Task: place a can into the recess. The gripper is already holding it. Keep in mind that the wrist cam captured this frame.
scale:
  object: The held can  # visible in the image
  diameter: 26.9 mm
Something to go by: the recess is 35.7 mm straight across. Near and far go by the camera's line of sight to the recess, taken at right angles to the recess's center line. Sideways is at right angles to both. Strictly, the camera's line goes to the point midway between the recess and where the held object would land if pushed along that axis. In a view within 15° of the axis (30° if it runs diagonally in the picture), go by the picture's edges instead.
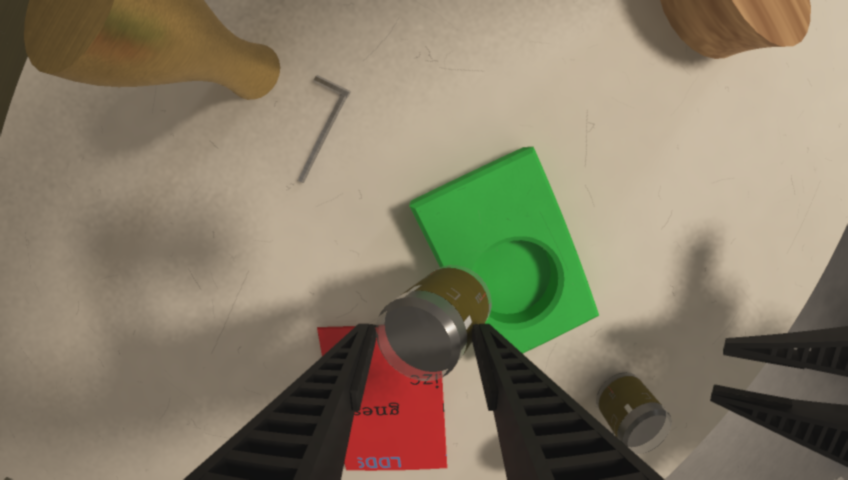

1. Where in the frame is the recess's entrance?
[517, 284]
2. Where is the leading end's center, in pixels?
[457, 298]
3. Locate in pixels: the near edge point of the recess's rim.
[500, 245]
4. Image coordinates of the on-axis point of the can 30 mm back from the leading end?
[426, 330]
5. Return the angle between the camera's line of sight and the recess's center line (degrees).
23°
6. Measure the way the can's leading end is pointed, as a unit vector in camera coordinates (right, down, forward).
[0.39, -0.20, 0.90]
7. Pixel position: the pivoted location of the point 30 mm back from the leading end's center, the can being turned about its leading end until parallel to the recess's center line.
[465, 333]
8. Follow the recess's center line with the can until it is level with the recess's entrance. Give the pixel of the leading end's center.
[455, 289]
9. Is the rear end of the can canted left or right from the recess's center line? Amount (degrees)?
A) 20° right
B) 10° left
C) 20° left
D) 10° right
C
